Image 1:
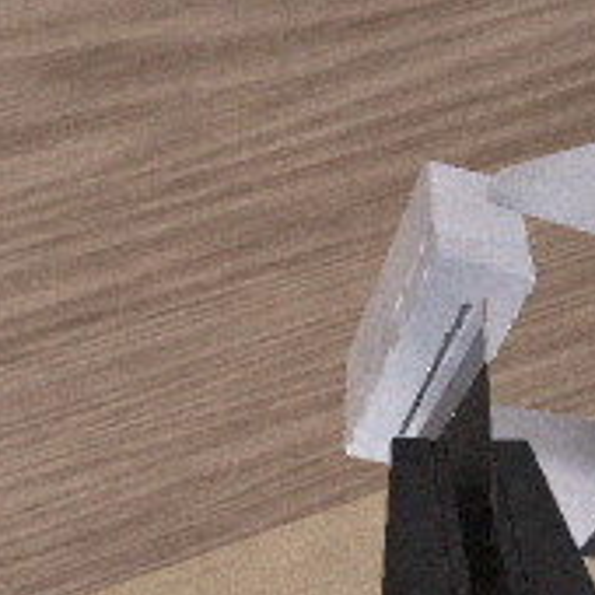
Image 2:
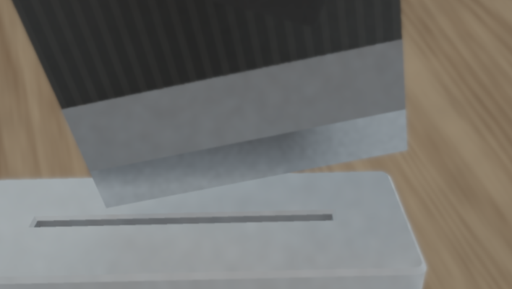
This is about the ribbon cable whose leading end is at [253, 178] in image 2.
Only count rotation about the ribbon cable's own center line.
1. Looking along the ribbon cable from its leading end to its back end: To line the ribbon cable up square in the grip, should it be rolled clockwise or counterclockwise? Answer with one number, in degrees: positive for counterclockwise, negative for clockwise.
-14
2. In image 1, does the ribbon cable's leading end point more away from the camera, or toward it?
away
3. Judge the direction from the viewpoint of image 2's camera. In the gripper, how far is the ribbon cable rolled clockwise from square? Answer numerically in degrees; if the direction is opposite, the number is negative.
+14
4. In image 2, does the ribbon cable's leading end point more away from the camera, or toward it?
away
